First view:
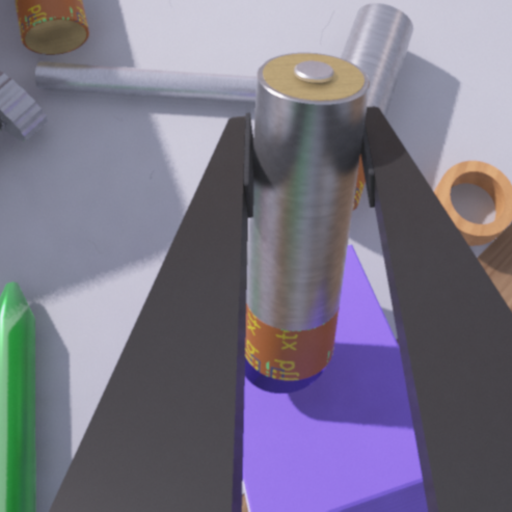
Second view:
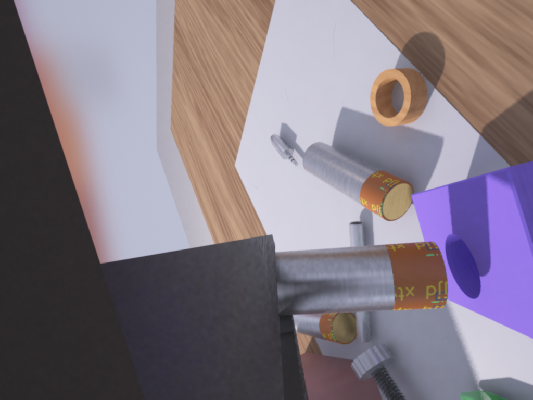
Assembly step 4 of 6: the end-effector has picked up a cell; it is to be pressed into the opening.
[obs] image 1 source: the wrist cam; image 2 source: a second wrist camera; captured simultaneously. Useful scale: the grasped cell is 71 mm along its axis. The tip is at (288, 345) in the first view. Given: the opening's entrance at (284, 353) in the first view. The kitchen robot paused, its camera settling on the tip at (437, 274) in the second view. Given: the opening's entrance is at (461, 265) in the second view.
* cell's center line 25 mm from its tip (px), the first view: (296, 262)
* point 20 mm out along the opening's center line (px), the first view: (278, 300)
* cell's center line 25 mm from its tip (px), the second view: (357, 278)
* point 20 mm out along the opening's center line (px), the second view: (402, 279)
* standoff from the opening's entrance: 10.3 mm
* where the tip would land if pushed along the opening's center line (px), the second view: (469, 266)
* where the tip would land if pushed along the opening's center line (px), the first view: (292, 371)
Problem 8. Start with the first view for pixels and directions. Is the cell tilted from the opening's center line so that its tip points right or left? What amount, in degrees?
8.7° left
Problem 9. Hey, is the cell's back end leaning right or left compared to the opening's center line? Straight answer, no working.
right
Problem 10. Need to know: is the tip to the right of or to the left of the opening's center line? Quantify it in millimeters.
1.2 mm right
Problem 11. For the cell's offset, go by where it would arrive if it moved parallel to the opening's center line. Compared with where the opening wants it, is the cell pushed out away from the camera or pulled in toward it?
Pulled in
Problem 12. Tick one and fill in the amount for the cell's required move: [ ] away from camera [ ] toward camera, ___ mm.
Away from camera, 5.4 mm
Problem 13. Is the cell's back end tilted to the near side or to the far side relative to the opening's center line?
far side
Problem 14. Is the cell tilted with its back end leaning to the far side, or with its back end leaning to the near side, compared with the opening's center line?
far side
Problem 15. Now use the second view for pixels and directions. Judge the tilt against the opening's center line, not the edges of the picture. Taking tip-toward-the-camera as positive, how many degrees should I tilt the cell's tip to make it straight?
-2.3 degrees
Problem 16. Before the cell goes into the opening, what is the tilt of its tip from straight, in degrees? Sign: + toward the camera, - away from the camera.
+2.3°
